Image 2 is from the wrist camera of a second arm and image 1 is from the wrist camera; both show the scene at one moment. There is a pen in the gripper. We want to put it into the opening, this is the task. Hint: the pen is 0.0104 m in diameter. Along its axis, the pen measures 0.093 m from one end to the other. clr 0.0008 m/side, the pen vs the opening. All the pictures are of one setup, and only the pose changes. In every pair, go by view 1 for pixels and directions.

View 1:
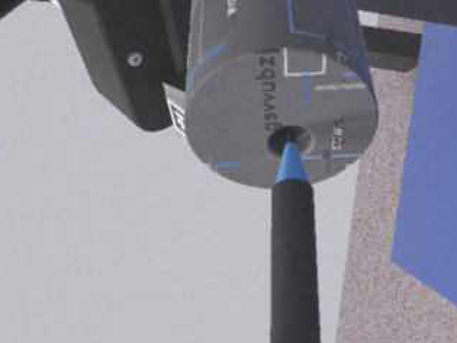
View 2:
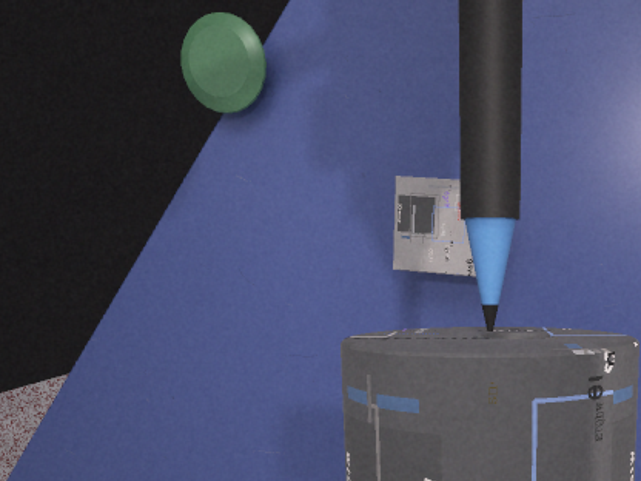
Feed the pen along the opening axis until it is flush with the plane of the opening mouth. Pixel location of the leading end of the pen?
[291, 130]

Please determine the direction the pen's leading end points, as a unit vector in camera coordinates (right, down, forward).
[-0.01, -0.84, 0.55]

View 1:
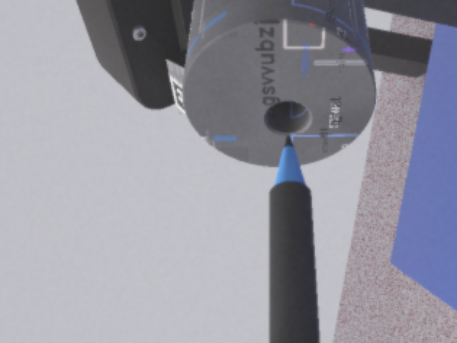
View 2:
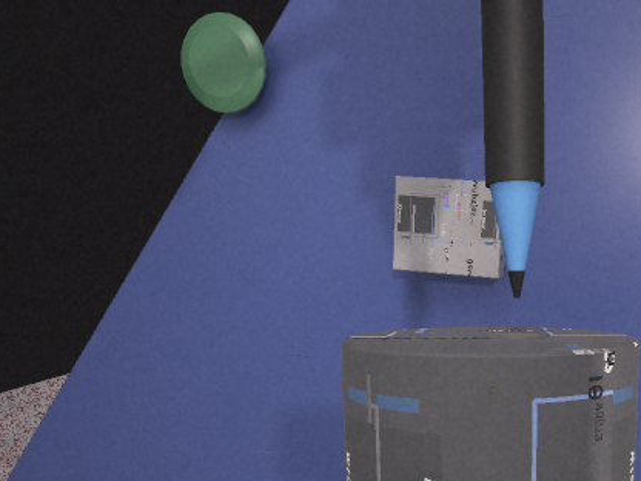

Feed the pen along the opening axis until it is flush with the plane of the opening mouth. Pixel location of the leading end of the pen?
[288, 118]

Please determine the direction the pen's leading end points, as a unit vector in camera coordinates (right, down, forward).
[-0.02, -0.82, 0.57]

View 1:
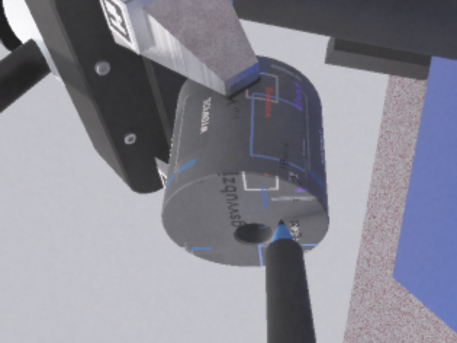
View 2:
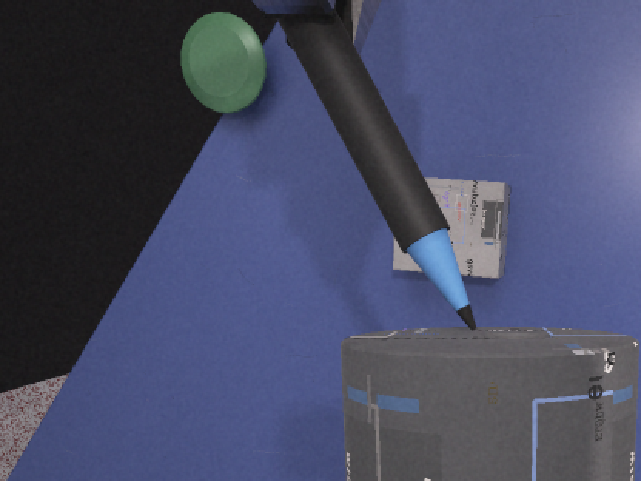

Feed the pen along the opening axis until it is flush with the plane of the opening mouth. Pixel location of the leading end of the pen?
[281, 220]

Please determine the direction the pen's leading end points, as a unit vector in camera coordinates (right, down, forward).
[-0.06, -0.48, 0.88]
